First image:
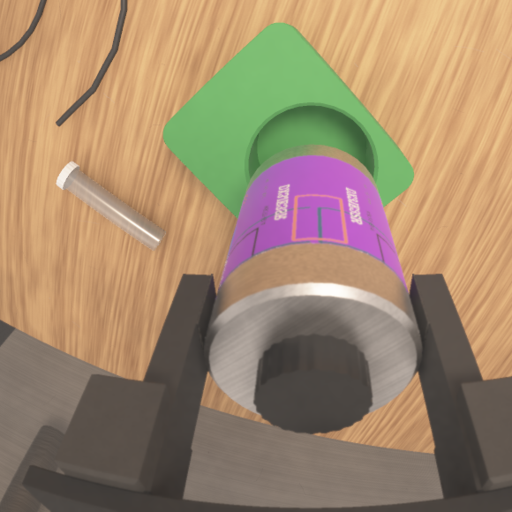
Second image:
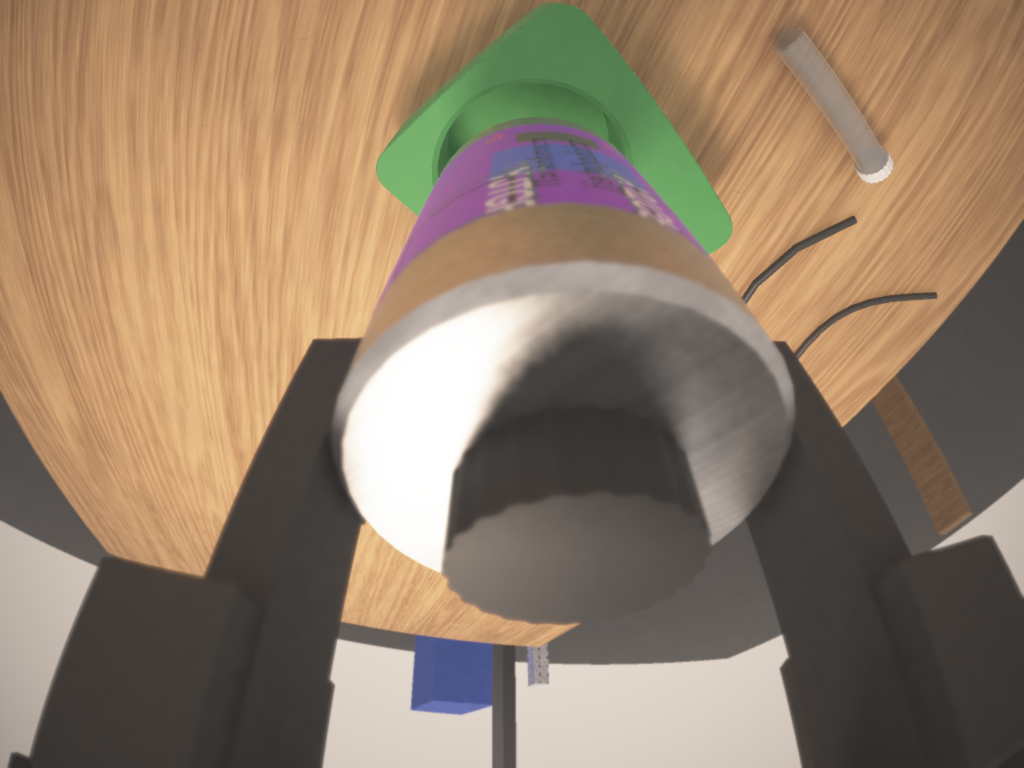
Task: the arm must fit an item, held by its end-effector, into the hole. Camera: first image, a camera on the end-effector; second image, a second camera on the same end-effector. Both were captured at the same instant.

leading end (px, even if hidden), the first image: [312, 205]
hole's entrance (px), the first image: [311, 169]
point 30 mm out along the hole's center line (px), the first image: [311, 188]
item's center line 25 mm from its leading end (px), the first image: [312, 234]
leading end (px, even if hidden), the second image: [538, 221]
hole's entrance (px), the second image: [533, 176]
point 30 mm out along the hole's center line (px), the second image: [537, 209]
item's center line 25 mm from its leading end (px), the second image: [542, 256]
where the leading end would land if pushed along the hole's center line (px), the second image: [531, 168]
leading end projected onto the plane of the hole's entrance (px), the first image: [312, 174]

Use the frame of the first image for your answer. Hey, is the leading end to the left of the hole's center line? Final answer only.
no

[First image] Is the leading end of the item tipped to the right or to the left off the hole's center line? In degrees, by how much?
1 degree left

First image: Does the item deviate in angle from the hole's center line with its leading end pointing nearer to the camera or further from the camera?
nearer

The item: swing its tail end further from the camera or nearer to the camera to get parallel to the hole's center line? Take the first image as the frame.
nearer

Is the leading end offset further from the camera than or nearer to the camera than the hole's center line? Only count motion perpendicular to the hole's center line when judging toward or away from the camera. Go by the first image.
further

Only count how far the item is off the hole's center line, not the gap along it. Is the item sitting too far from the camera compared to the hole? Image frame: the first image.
Yes
